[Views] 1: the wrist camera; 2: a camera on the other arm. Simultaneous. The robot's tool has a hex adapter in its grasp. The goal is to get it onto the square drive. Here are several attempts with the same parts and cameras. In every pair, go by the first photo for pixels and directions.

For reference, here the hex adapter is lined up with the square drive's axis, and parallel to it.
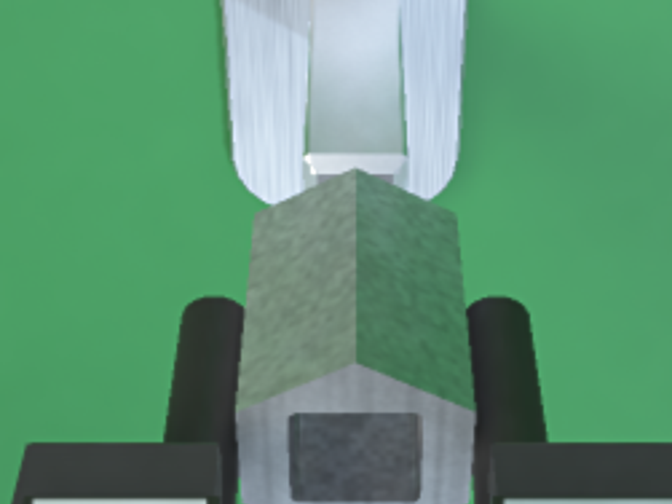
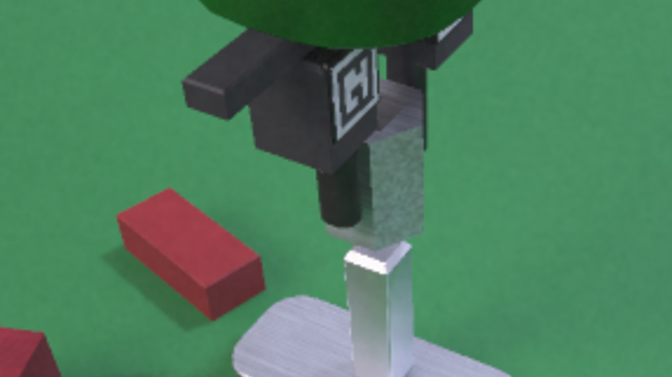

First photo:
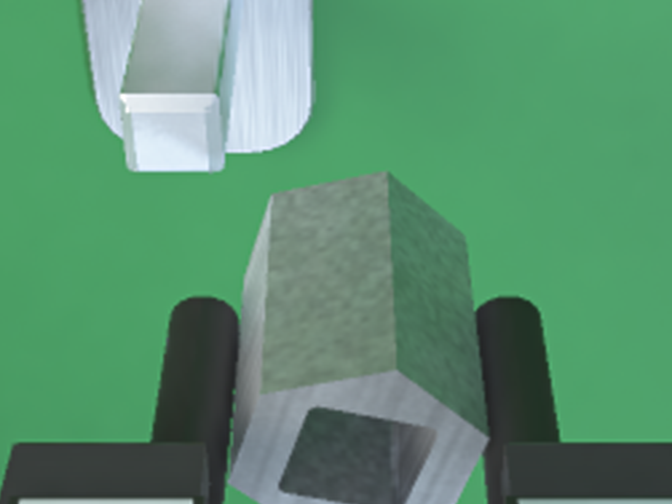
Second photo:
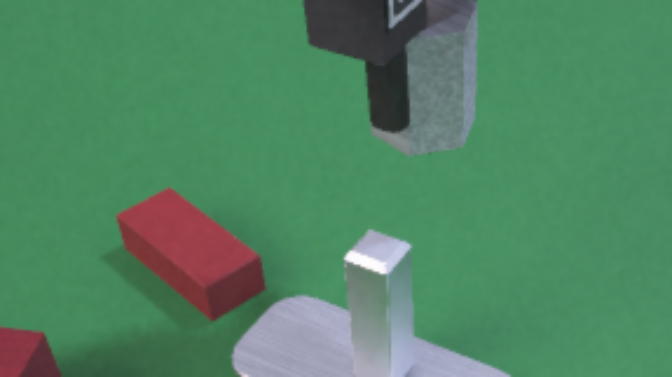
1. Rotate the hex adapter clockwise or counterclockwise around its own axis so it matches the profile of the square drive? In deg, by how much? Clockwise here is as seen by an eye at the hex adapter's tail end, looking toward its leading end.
16° counterclockwise

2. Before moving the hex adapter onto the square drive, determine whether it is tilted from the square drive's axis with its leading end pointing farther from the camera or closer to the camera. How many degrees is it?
1° farther

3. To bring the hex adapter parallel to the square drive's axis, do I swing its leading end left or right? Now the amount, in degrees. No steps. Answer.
1° right
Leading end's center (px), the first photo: (353, 255)
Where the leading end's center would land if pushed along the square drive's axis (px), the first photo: (353, 143)

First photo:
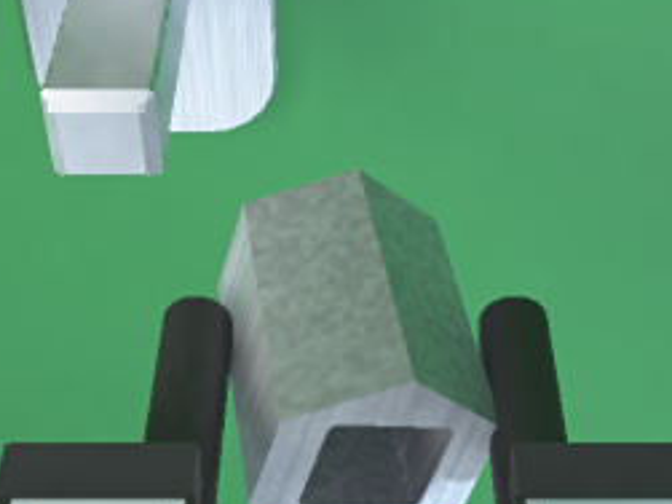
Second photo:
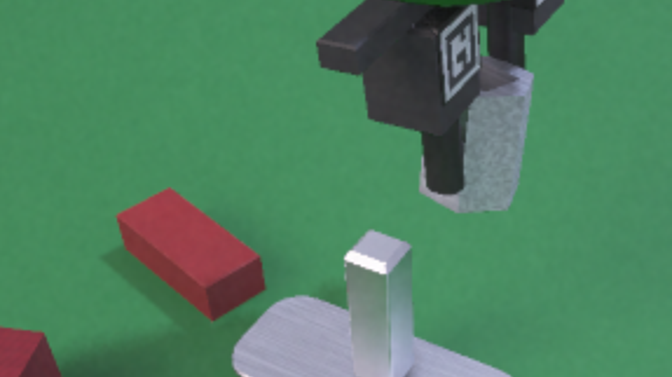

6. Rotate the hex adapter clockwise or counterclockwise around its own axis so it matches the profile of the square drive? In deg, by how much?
16° counterclockwise

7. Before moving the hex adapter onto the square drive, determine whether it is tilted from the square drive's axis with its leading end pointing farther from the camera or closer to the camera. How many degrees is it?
2° farther

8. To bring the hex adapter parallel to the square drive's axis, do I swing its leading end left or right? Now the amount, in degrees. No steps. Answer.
10° right
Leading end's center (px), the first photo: (326, 251)
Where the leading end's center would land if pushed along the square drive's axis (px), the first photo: (327, 221)
